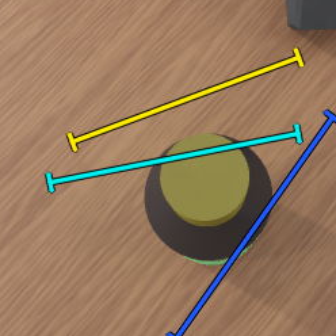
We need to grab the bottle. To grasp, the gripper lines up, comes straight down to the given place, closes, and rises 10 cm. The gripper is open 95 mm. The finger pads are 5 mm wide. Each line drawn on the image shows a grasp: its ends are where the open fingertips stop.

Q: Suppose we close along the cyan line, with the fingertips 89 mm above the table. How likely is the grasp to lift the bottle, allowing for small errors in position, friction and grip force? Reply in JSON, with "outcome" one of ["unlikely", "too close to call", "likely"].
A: {"outcome": "unlikely"}
